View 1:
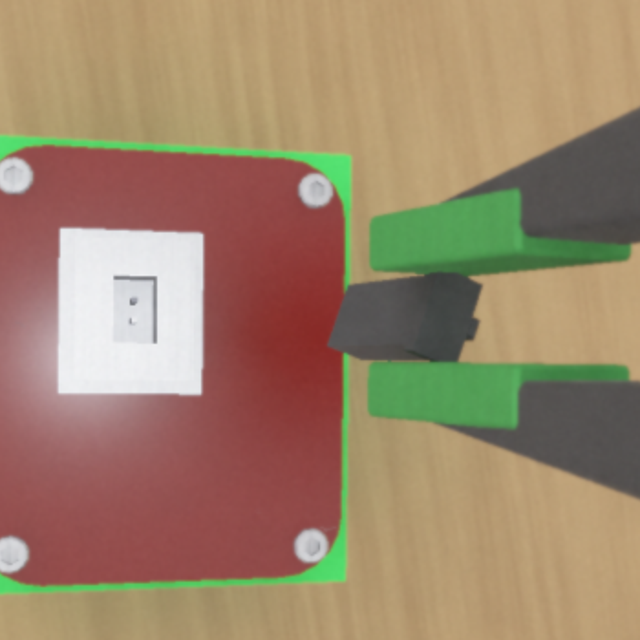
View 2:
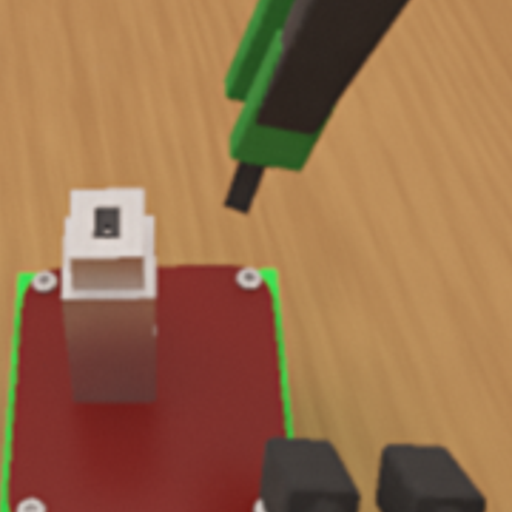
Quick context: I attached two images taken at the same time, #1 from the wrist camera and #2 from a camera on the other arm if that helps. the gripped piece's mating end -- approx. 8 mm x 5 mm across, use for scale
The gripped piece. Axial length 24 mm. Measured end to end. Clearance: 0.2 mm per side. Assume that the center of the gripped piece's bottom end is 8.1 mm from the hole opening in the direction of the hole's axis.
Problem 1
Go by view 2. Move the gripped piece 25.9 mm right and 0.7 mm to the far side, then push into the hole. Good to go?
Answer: No. That move goes the wrong way. Swing the gripped piece's rear end 11.5° left, pivoting on its tip. Roll it 19.7° counterclockwise, as seen from its rear end. Move the gripped piece 25.9 mm left and 0.7 mm to the far side. Then slide it straight in.

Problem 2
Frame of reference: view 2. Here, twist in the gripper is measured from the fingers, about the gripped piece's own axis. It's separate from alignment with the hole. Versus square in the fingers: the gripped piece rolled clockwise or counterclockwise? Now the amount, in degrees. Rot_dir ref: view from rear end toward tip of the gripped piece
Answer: Clockwise, 19.7°
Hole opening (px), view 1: [135, 309]
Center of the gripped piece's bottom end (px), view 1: [354, 322]
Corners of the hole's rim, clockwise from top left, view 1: [113, 275], [157, 276], [156, 343], [112, 342]
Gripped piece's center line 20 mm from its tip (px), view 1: [431, 318]
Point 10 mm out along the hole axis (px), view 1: [138, 306]
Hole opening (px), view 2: [106, 222]
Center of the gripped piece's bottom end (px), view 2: [240, 197]
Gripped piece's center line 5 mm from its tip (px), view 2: [247, 180]
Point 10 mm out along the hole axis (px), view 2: [104, 188]
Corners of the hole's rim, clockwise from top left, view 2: [93, 206], [120, 206], [120, 238], [92, 238]
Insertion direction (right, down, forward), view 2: [0.04, 0.66, 0.75]
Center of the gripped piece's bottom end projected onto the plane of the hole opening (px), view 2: [238, 225]
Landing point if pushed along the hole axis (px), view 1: [340, 324]

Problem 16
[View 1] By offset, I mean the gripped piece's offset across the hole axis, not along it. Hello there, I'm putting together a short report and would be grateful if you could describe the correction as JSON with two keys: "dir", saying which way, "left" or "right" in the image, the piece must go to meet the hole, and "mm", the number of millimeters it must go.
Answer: {"dir": "left", "mm": 25.9}

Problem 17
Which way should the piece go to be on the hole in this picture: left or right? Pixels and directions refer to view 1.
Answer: left
